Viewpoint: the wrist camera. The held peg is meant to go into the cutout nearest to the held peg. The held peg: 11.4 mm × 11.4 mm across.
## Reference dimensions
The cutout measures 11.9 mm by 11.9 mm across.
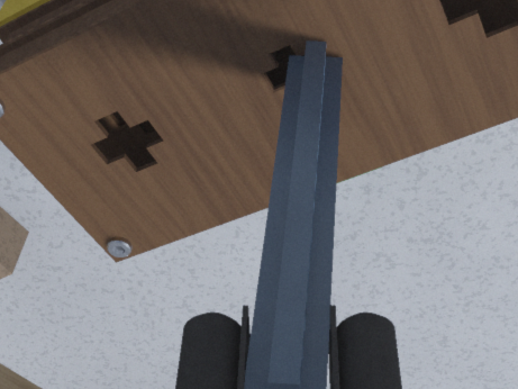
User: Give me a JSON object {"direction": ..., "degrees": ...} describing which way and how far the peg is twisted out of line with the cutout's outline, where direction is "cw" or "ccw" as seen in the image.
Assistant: {"direction": "cw", "degrees": 26}

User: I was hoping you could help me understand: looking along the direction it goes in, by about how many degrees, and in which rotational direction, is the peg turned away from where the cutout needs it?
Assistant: 26° clockwise

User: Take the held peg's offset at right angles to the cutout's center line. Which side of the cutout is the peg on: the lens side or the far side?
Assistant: the lens side

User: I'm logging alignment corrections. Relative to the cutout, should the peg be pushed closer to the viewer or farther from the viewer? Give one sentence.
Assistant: It should be pushed farther from the viewer.

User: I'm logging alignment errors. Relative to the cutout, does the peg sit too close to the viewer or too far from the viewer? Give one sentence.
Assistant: It sits too close to the viewer.

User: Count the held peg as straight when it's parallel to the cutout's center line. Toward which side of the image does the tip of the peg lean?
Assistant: Right

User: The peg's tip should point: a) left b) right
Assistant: a

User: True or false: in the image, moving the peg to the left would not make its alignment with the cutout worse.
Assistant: True

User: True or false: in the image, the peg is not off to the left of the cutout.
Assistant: True

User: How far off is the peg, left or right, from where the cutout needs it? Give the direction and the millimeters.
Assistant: 4.9 mm right
